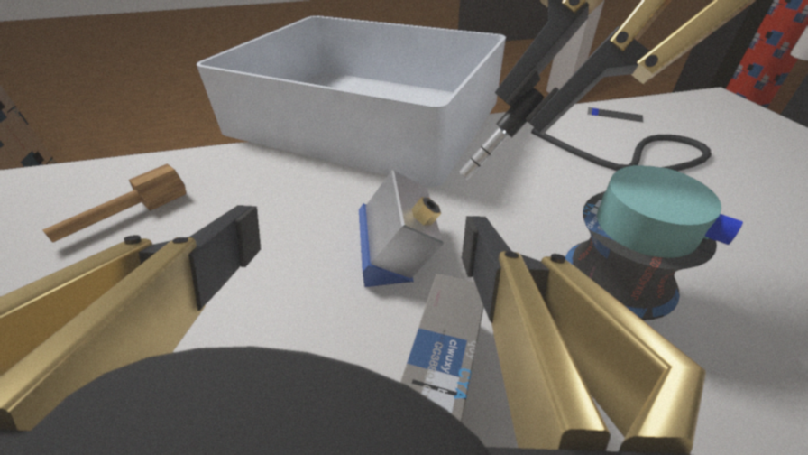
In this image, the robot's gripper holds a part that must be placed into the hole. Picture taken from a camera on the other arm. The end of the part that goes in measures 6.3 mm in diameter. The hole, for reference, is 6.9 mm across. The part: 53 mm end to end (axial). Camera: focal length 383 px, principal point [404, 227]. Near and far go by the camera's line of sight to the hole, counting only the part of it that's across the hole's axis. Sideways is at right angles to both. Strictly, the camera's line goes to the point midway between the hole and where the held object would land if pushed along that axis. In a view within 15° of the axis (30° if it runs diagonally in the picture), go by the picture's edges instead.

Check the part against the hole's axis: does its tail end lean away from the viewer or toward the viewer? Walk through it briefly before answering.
If it were straight, the part would be seen about 72° from end-on
It's seen about 86° from end-on
Its tail end leans 86 - 72 = 14° away from the viewer, so its tip points toward the viewer
Answer: Away
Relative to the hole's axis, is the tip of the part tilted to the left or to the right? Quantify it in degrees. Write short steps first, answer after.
Tip at [462, 176]
50 mm back along its center line: [533, 98]
If it were straight, that would be at [532, 95]
The difference has a component of 2.6 px to the right
At about 2.13 px/mm, that's 2.6 / 2.13 = 1.2 mm
Its tail end leans asin(1.2 / 50) = 1° that way, so its tip points to the left
Answer: Left, 1 degree
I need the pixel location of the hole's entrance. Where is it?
[431, 205]
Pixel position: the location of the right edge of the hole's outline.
[436, 209]
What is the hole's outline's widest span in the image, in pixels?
13 px
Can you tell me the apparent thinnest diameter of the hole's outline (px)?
5 px
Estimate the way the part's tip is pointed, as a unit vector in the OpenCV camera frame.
[-0.64, 0.72, 0.27]
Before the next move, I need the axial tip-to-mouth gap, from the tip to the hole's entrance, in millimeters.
24.1 mm
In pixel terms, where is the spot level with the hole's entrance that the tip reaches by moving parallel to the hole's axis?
[435, 208]
